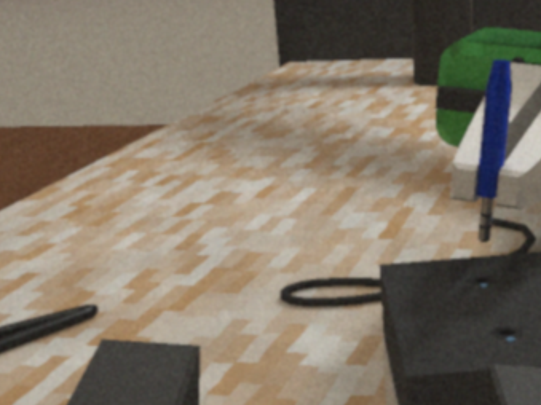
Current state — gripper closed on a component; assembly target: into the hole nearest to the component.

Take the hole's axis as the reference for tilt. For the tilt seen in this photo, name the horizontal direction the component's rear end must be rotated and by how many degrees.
Left, 7°
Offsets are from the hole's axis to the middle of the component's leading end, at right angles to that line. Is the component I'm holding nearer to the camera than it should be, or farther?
It's farther than it should be.
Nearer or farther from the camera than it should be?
farther
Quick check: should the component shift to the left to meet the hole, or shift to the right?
It should shift to the left.
